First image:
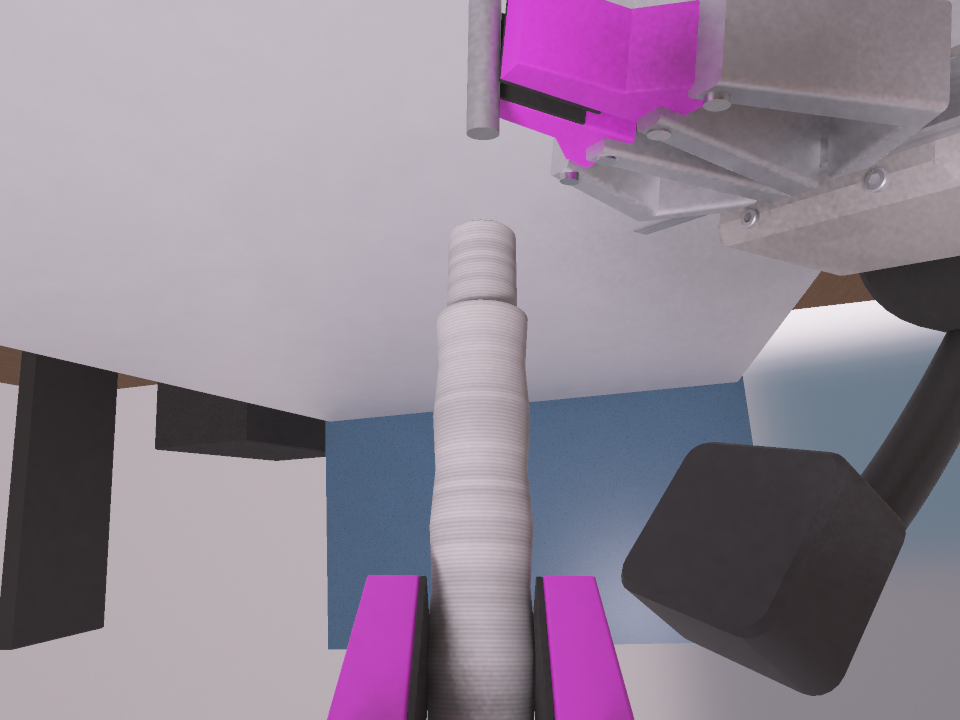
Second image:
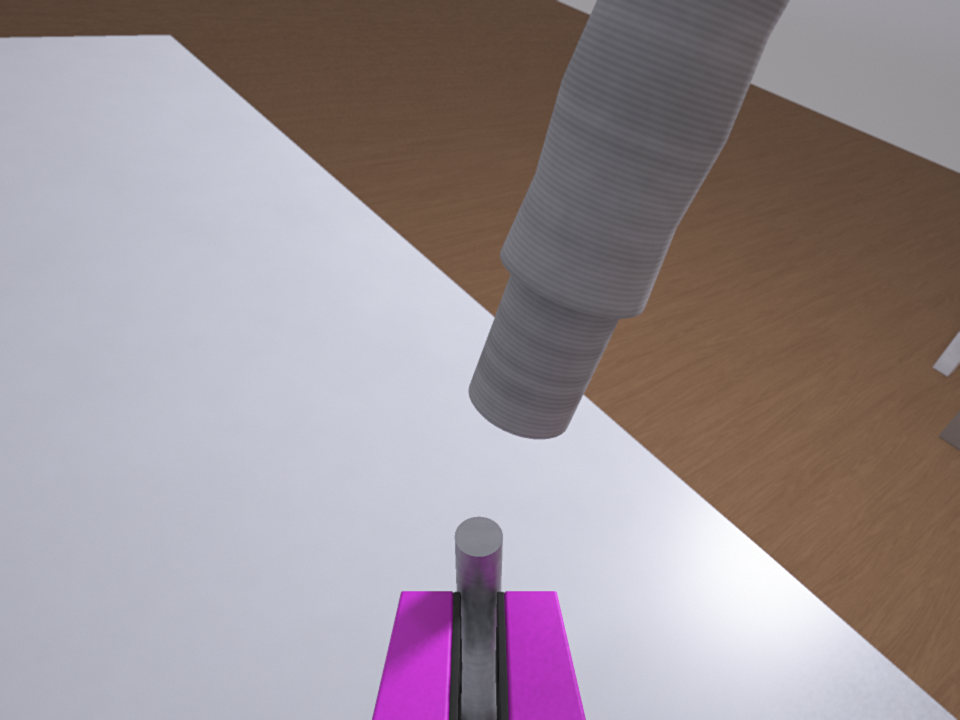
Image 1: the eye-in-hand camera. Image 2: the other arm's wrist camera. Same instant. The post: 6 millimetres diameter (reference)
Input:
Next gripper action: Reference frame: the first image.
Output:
Swing the gripped part's tail end 19.3 deg farther from the camera, pivoting on its leading end. Shift the gripped part 4.6 mm farther from the camera. Then slide it straight on.

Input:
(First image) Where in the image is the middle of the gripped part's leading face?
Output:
(482, 237)

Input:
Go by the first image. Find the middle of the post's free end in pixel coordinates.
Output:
(482, 133)

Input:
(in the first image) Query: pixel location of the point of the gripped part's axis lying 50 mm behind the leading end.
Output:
(481, 536)

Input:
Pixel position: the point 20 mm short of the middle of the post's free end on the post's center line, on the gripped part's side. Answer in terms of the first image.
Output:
(481, 243)

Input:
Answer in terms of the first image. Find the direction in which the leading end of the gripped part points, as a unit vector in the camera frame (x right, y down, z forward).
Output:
[0.00, -0.92, 0.40]

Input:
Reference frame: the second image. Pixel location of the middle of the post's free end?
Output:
(478, 536)

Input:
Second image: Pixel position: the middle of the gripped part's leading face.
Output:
(518, 406)

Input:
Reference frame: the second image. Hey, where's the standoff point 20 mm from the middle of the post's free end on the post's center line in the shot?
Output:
(478, 417)

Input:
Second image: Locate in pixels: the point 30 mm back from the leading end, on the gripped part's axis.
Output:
(633, 135)

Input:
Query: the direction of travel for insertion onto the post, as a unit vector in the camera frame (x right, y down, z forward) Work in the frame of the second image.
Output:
[0.00, 0.79, 0.61]

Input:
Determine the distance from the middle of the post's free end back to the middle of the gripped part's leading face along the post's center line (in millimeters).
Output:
20.1 mm

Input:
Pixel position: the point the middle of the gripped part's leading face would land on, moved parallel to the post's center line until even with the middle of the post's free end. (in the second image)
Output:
(512, 524)

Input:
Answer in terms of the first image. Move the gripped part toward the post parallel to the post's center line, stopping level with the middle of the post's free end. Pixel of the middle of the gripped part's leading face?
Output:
(484, 123)

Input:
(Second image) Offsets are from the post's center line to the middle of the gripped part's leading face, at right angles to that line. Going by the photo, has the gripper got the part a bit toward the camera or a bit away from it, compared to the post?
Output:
A bit away from the camera, 1.9 mm.

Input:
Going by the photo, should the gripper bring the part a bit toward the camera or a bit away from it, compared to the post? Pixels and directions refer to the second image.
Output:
A bit toward the camera, 1.9 mm.
